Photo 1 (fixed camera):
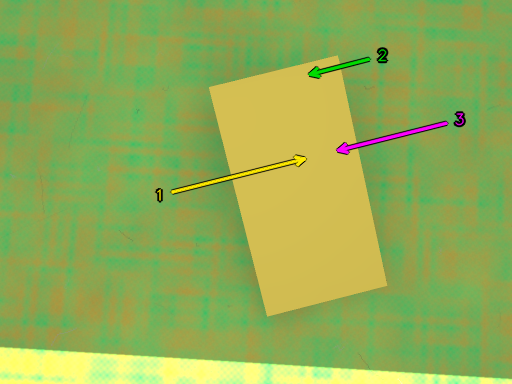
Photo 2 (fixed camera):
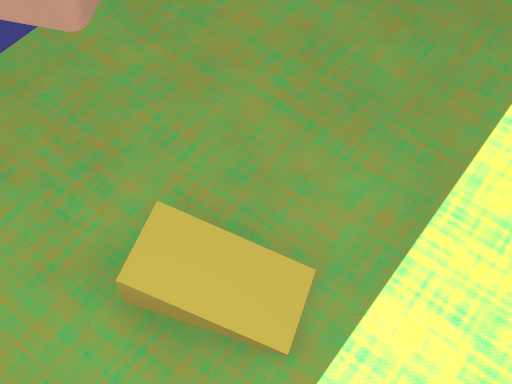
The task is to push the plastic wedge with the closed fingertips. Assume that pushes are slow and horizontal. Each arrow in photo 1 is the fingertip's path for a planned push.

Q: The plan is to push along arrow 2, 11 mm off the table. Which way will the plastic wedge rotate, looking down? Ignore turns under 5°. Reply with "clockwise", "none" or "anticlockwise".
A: anticlockwise

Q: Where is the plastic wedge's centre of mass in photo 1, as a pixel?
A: (292, 162)
